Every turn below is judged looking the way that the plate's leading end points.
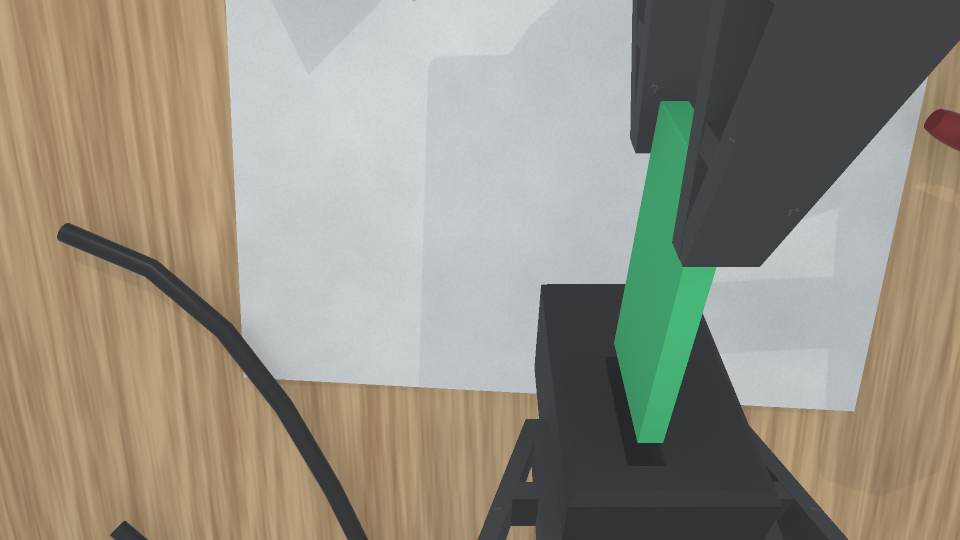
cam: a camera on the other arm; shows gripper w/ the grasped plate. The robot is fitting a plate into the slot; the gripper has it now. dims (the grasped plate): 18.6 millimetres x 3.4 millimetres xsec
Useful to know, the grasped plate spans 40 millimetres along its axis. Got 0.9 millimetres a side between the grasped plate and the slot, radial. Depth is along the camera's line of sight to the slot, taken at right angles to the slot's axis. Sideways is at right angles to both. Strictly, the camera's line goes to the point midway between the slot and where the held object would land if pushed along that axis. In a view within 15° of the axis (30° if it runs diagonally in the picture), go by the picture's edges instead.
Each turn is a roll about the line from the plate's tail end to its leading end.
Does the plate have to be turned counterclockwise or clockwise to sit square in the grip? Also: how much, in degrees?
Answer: 0.0°
